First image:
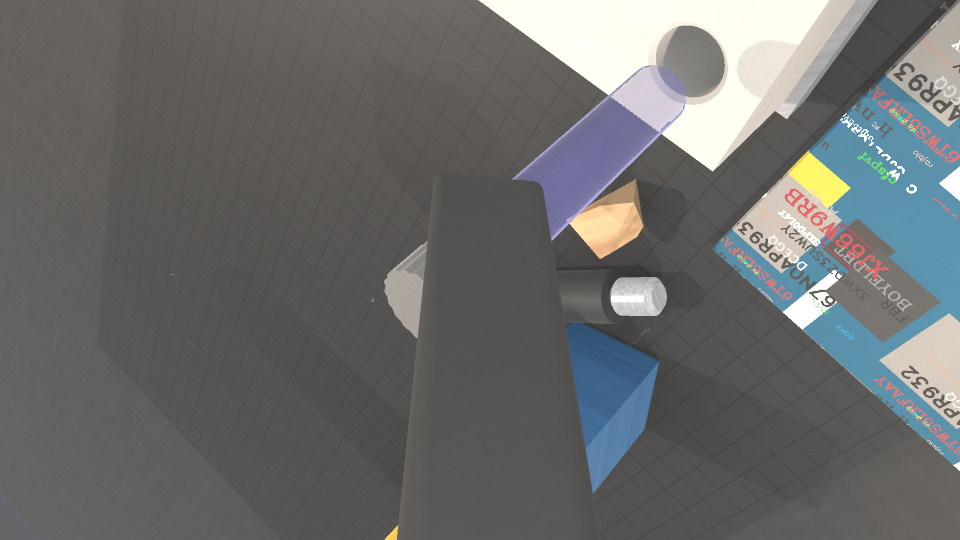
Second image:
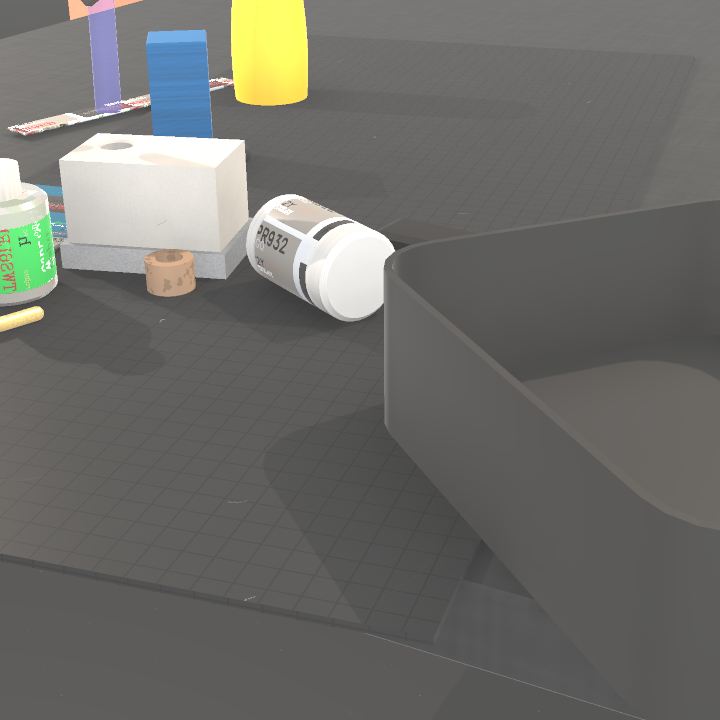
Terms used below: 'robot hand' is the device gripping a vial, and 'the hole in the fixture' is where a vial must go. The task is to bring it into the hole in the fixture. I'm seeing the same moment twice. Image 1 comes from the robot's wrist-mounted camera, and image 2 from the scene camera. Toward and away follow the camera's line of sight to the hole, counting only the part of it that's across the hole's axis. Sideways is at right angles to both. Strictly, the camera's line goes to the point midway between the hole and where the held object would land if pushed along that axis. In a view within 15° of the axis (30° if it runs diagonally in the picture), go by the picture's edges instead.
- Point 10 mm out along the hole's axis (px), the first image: [661, 83]
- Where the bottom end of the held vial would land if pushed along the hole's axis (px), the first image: [696, 63]
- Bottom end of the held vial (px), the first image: [660, 91]
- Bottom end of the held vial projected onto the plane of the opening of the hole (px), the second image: [112, 145]

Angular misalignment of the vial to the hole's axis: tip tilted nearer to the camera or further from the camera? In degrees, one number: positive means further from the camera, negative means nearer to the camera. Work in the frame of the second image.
-6
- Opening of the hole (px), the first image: [686, 64]
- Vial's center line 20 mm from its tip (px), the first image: [597, 149]
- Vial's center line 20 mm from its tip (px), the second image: [105, 62]
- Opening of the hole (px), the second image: [116, 144]
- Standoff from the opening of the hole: 14 mm
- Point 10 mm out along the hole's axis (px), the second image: [114, 121]

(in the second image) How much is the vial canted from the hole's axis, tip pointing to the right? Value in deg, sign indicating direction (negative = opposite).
-1
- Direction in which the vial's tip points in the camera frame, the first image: [0.61, -0.57, 0.55]
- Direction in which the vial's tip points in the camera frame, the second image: [0.01, 0.95, 0.32]
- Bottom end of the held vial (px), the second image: [108, 111]
